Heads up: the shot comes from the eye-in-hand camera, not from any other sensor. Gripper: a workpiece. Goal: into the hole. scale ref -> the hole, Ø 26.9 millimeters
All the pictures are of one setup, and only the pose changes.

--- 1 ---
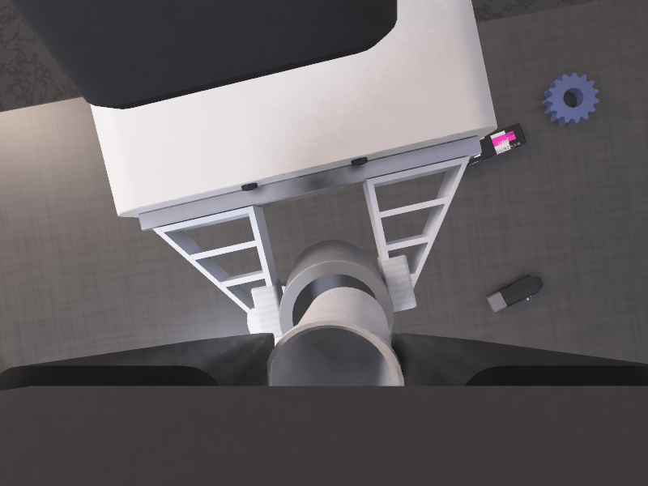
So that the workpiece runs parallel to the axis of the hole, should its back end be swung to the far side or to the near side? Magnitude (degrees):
Near side, 2°

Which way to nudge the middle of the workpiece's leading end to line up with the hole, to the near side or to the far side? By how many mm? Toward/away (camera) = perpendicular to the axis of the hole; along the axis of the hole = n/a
Near side, 0.3 mm
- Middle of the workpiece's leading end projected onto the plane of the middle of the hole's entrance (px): (344, 317)
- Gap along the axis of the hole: 7.7 mm

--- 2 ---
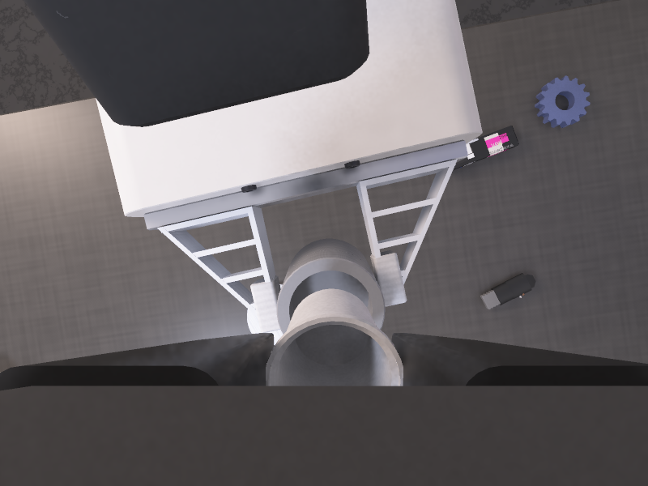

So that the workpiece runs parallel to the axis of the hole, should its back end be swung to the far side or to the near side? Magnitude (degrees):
0°

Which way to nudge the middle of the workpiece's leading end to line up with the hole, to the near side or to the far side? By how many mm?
0.0 mm
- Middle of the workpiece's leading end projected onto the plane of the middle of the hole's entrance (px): (330, 311)
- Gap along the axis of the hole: 15.1 mm

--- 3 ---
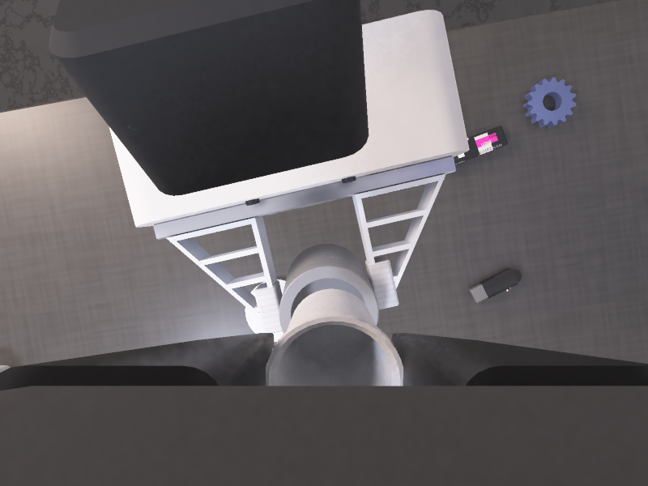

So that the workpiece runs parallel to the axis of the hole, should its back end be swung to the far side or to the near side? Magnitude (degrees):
Far side, 2°

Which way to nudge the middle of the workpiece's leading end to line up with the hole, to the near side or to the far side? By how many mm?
Far side, 5.9 mm
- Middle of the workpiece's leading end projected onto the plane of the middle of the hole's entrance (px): (329, 298)
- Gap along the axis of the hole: 25.5 mm

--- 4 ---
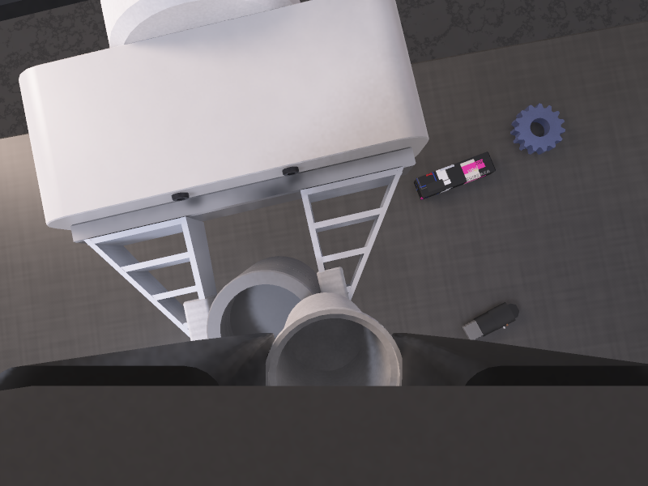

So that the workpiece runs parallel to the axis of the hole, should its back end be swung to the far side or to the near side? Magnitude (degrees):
0°
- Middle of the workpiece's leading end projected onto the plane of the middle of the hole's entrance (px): (325, 330)
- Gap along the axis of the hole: 2.4 mm

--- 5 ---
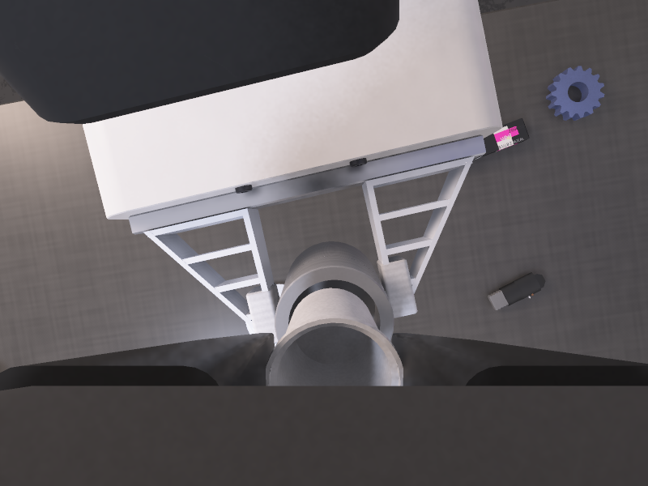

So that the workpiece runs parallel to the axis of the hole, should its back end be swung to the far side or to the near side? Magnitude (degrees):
0°

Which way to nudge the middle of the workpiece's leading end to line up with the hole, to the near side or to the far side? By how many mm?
Far side, 0.2 mm
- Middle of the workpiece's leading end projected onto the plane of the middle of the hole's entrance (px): (331, 323)
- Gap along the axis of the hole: 3.0 mm

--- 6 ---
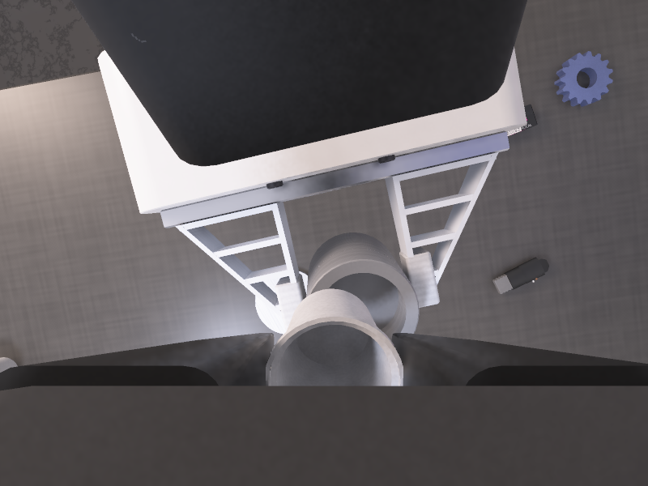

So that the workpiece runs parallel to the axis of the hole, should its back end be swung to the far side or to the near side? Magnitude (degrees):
Far side, 4°
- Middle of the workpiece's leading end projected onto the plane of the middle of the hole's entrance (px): (330, 316)
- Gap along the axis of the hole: 8.5 mm

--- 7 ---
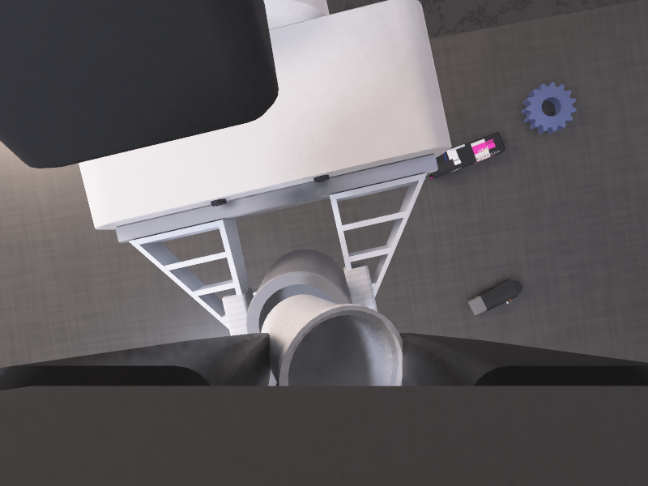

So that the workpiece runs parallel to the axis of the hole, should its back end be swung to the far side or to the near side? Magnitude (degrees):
Far side, 9°

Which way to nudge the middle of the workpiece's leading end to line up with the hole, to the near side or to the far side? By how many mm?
Far side, 3.0 mm
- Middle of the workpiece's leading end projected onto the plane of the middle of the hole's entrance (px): (304, 316)
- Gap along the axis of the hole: 15.9 mm
